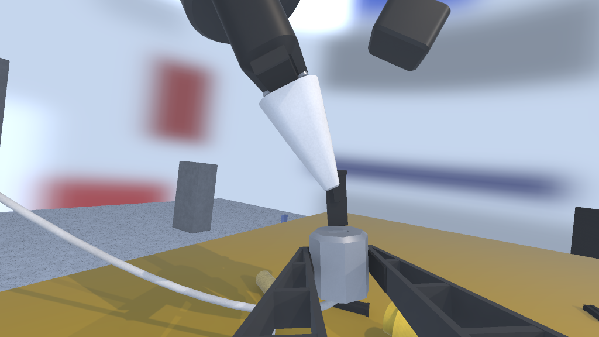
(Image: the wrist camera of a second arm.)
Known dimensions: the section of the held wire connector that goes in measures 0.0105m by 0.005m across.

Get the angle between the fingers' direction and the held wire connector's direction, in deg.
23
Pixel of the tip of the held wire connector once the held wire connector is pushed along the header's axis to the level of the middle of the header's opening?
(337, 230)
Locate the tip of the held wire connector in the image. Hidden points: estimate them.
(337, 224)
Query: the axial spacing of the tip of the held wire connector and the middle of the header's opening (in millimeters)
3.0
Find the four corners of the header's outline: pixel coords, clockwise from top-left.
(327, 230), (347, 229), (349, 232), (329, 232)
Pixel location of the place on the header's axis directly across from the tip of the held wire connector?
(338, 225)
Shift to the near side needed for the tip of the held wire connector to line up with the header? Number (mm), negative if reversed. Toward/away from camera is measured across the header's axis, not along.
2.8
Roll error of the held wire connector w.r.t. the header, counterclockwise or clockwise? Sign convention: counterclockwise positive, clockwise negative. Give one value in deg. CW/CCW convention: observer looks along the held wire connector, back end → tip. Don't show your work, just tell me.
-4
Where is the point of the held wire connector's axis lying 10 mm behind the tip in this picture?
(336, 206)
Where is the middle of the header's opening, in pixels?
(338, 231)
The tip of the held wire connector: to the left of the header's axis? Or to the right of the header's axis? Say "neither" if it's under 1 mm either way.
neither
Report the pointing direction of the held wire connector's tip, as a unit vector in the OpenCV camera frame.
[0.07, 0.99, 0.10]
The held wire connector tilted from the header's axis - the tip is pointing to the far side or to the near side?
far side
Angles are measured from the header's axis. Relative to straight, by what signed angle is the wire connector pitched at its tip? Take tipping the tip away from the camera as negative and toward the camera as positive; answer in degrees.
-6°
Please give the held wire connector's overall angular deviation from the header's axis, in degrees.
7
